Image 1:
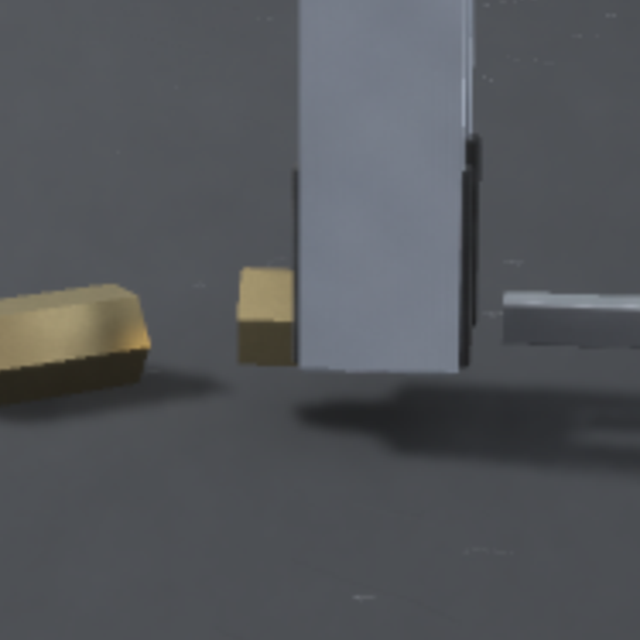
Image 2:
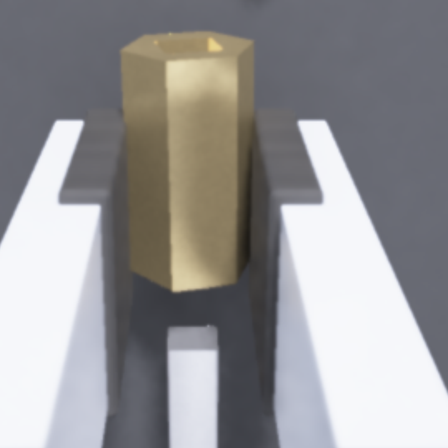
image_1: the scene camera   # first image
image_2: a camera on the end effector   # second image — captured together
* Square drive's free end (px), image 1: (503,317)
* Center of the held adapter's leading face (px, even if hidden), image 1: (435,323)
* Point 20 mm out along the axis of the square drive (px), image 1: (366,313)
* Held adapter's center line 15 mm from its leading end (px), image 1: (332,319)
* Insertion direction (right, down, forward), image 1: [1.00, 0.03, 0.07]
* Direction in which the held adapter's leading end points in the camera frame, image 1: [1.00, 0.04, 0.08]
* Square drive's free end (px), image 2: (192,338)
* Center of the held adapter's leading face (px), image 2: (192,265)
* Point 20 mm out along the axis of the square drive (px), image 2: (191,193)
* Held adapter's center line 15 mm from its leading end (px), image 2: (190,152)
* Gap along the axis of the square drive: 9.8 mm
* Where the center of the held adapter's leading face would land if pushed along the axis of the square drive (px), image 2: (192,333)
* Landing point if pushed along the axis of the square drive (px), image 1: (503,325)
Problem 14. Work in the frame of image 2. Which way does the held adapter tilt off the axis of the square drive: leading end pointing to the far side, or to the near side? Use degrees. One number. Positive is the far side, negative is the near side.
0.5
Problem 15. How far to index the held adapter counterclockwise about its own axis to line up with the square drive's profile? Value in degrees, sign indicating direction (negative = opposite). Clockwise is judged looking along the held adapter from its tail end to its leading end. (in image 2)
-12.7
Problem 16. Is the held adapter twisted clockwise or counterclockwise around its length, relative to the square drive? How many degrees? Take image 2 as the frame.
12.7 degrees counterclockwise
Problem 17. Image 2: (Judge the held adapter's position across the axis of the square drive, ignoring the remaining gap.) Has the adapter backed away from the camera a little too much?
Yes
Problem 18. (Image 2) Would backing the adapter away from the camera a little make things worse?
Yes
